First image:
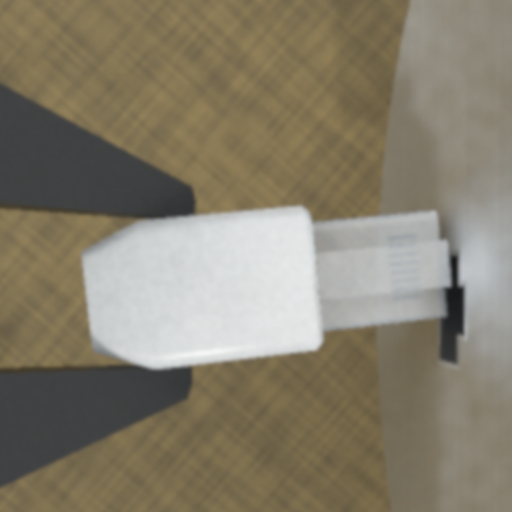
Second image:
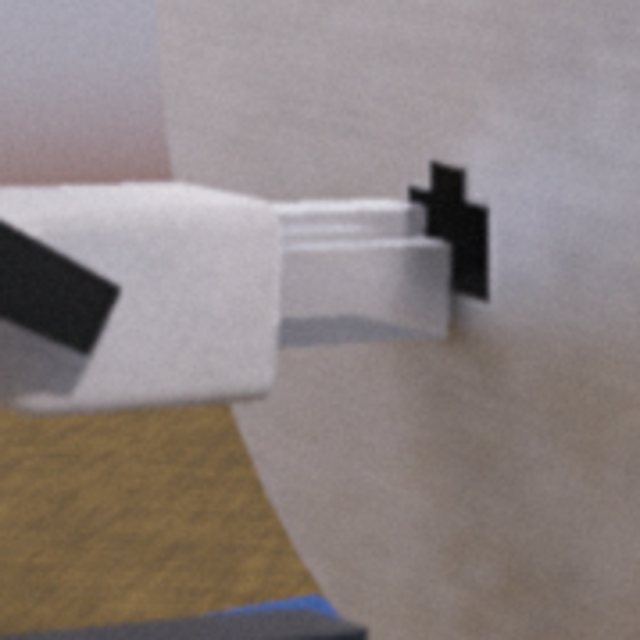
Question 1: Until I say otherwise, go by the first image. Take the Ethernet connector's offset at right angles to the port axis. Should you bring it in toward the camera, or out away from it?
In toward the camera

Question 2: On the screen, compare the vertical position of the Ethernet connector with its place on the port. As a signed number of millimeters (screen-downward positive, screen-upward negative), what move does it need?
+5.0 mm

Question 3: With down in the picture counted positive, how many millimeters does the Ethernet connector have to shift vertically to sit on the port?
5.0 mm

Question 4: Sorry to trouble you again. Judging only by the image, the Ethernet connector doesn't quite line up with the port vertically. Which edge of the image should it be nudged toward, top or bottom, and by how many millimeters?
Bottom, 5.0 mm

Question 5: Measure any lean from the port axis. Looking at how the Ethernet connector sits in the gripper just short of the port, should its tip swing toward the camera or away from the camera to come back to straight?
Its tip should swing 4.0° toward the camera.

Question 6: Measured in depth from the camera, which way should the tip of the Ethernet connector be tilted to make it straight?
Toward the camera

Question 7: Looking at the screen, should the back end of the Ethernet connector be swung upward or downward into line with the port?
upward
